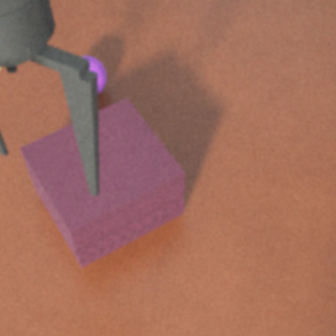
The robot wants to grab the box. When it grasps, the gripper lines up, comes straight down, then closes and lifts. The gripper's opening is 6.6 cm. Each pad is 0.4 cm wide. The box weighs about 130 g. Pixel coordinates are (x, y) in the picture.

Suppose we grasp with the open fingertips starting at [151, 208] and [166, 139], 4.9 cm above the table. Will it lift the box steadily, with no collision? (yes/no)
no
